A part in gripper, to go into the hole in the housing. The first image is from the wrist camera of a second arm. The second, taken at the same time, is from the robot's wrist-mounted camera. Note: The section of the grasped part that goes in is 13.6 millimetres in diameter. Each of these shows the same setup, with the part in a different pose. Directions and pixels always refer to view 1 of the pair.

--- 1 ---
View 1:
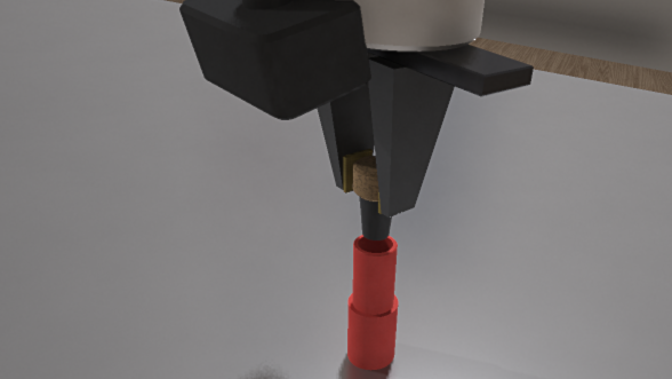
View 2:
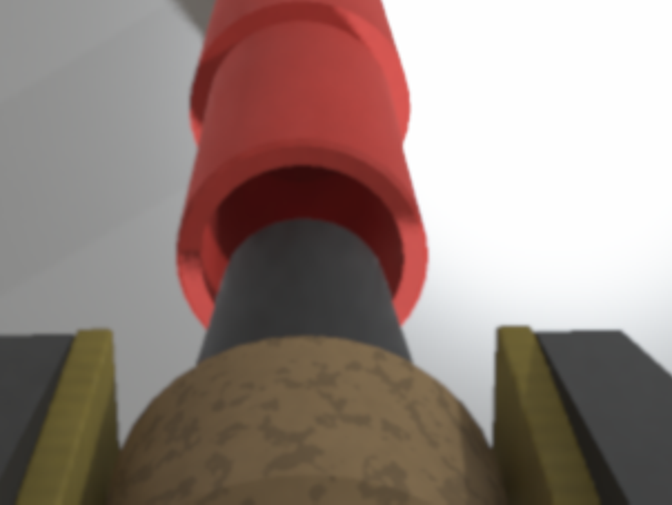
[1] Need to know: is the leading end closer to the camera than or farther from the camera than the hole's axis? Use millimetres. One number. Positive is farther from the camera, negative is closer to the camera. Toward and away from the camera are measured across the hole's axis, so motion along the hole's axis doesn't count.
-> 0.0
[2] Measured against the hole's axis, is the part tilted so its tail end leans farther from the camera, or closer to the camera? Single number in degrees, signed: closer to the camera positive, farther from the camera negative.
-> 0.1
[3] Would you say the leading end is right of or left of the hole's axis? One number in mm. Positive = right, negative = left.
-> -0.1
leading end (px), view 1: (375, 233)
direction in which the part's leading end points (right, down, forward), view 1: [-0.12, 0.82, 0.55]

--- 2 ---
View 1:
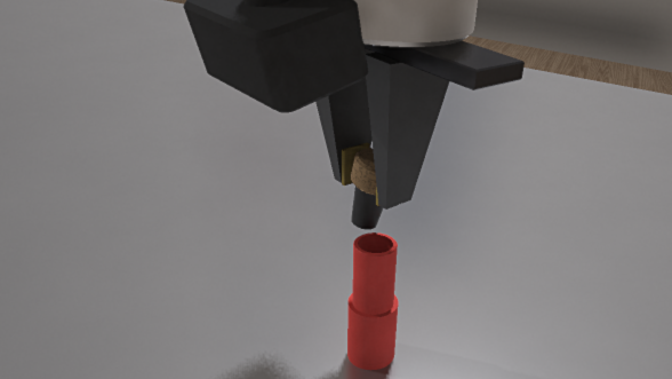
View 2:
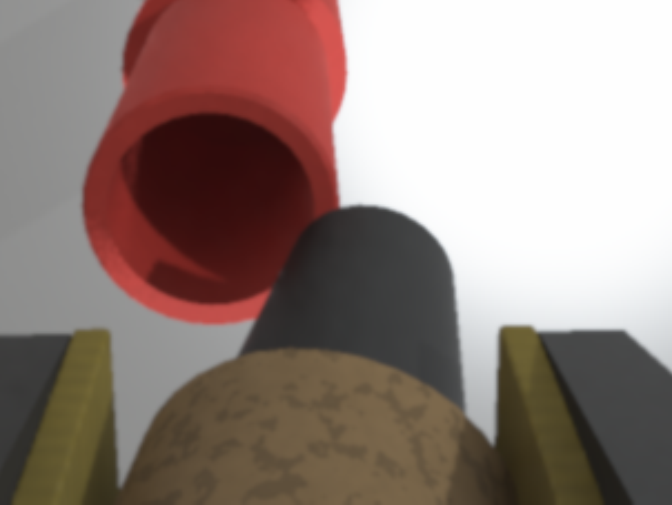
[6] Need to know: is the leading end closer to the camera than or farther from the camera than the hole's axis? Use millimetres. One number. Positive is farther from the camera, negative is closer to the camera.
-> 10.0
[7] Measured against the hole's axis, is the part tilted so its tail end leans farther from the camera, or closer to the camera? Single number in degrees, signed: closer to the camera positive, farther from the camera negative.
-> 4.8
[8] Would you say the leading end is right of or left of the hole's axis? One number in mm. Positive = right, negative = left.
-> -5.1
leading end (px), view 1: (364, 221)
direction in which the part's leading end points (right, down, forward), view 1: [-0.30, 0.76, 0.58]

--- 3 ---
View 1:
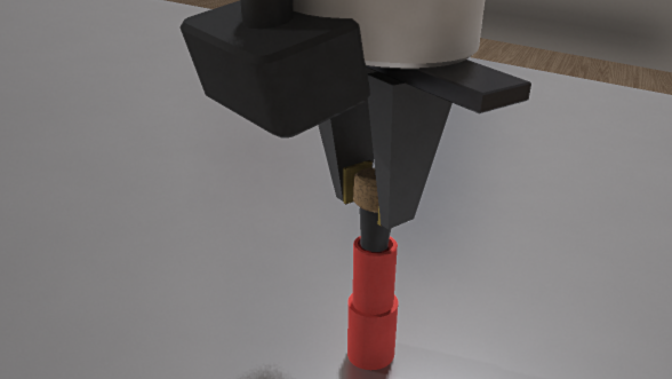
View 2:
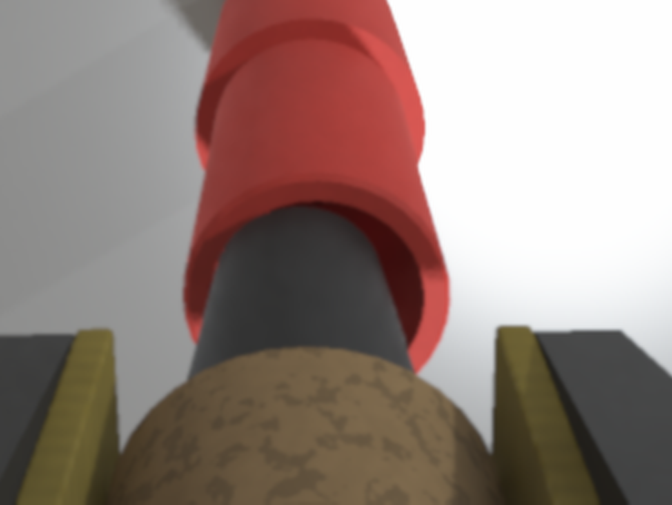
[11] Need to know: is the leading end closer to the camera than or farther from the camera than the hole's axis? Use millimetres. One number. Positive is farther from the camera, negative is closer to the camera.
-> -2.0
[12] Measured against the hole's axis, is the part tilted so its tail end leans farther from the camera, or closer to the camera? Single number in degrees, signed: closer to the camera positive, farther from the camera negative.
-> -2.7
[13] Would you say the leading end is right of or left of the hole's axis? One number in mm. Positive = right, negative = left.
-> -0.5
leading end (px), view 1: (374, 245)
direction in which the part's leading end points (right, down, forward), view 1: [-0.14, 0.85, 0.51]

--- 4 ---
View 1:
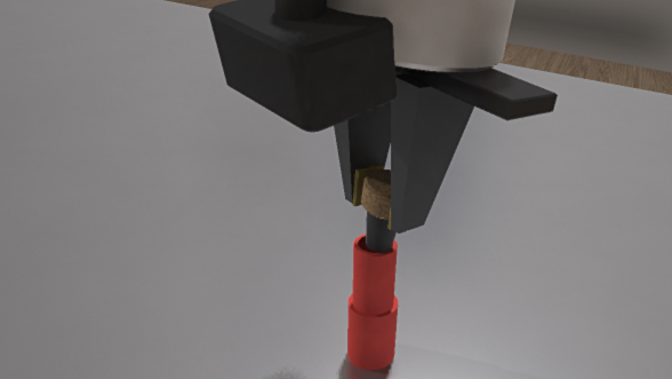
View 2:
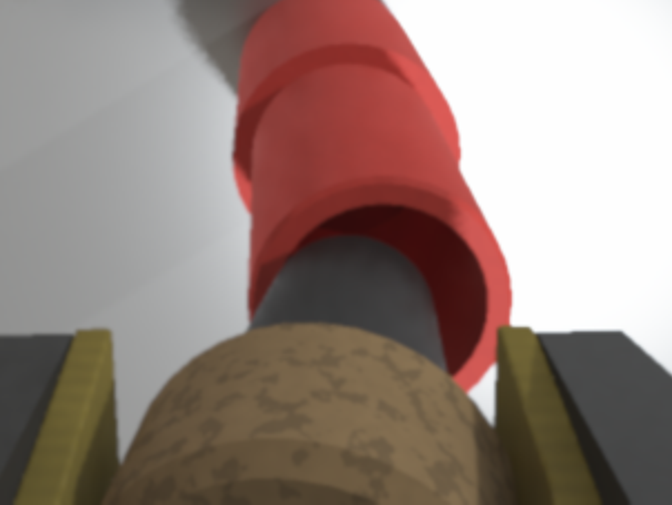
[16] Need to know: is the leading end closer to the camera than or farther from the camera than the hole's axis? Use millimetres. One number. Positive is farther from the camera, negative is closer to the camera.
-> -1.6
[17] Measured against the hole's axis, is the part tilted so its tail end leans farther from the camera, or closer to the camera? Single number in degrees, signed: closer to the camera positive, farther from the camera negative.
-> 7.1
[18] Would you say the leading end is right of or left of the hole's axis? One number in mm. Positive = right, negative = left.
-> 1.5
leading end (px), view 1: (379, 243)
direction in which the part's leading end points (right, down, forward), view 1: [-0.22, 0.74, 0.63]

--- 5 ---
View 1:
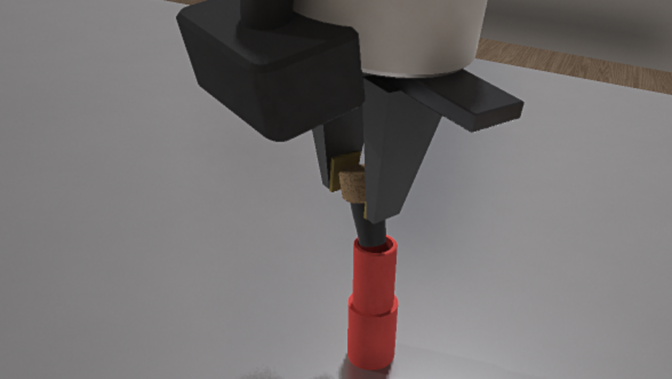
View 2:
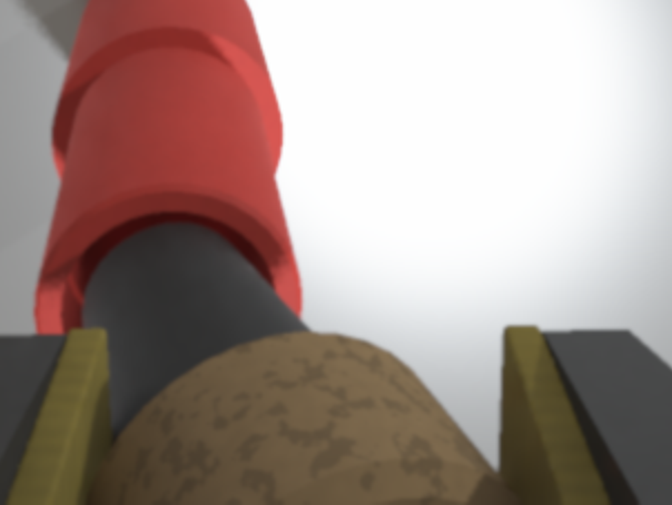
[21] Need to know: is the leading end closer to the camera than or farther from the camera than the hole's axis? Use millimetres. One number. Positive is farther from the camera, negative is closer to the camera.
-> -1.2
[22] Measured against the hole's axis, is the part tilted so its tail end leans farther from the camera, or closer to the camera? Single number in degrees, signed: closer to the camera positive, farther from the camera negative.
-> -11.5
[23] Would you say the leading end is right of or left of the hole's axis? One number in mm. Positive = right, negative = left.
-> -1.1
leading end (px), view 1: (372, 241)
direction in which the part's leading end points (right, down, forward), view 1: [0.07, 0.92, 0.40]
